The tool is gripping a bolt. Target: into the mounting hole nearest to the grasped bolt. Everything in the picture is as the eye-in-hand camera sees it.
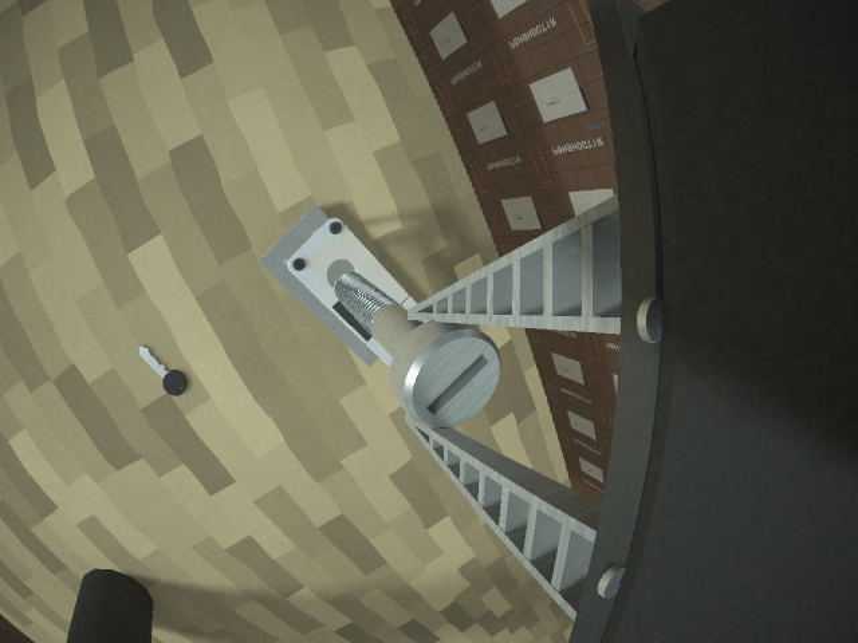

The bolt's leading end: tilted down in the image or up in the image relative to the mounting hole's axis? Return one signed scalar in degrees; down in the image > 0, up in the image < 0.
-10

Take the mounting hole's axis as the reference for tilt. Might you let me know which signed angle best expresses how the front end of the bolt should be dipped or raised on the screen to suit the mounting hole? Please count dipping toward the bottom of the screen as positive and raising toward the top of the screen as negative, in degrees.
+10°

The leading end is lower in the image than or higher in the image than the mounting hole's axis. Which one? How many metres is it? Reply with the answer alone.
lower, 0.0039 m

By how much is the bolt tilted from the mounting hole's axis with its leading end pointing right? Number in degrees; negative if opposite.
-2

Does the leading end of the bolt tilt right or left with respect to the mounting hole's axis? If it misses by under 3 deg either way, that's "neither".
neither

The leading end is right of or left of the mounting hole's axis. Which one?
left

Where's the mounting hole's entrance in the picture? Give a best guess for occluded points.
(342, 274)

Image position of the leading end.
(349, 287)

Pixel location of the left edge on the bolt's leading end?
(334, 288)

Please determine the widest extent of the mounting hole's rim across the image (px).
32 px

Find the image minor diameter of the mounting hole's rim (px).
31 px

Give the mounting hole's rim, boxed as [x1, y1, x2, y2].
[326, 259, 357, 290]

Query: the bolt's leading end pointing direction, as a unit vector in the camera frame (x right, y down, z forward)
[-0.46, -0.34, 0.82]

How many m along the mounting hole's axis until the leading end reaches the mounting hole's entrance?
Hard to tell when looking along the axis: about 0.0120 to 0.0350 m. A look from the side would settle it.

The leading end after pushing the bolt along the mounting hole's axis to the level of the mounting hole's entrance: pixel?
(335, 282)
